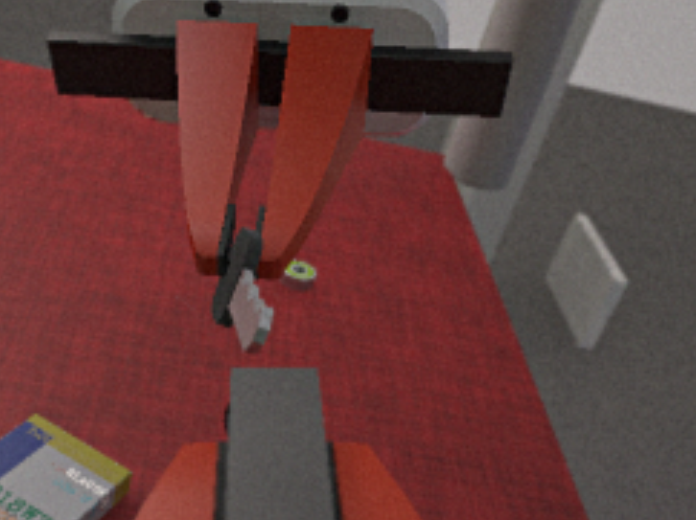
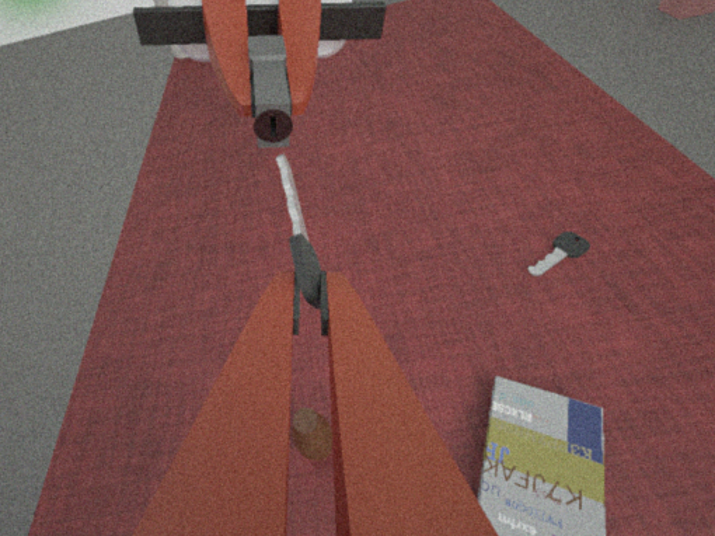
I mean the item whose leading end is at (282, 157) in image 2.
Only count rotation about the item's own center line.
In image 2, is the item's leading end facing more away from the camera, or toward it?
away
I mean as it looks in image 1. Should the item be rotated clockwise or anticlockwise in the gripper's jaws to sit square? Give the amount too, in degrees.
anticlockwise, 19°
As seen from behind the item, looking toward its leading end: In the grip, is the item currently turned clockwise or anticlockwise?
anticlockwise
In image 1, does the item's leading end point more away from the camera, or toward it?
toward
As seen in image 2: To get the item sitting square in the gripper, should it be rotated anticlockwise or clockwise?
clockwise
